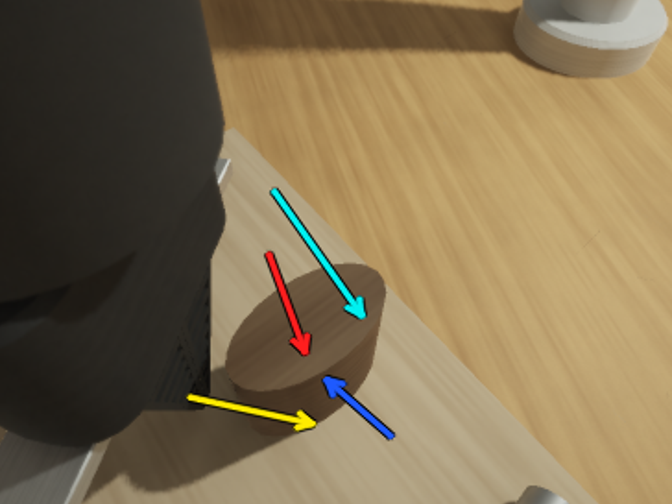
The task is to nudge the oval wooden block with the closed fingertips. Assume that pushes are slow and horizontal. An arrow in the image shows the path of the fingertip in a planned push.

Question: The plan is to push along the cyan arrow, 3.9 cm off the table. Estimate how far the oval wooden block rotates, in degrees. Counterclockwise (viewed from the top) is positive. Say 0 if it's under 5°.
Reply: -41
